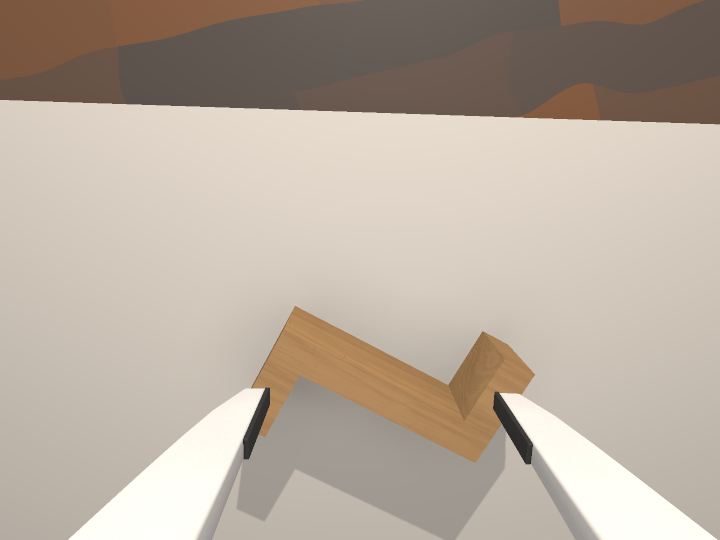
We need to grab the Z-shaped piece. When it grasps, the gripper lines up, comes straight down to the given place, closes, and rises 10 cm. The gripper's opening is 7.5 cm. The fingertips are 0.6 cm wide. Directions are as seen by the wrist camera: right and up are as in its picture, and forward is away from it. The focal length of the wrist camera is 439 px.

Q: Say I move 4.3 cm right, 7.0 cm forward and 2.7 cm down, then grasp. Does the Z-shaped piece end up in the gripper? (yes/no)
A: no

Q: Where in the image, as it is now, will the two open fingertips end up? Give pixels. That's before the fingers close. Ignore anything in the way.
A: [386, 410] and [538, 413]
